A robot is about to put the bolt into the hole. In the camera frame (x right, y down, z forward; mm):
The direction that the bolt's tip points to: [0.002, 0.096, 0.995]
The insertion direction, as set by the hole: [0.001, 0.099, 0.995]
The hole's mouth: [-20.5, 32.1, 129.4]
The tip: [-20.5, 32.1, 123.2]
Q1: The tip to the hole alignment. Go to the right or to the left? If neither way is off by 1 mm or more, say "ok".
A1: ok

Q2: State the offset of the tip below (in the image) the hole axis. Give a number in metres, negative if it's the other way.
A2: 0.0006

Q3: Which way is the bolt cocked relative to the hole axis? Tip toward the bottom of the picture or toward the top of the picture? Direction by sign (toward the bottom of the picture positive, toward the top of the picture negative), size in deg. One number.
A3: -0.2
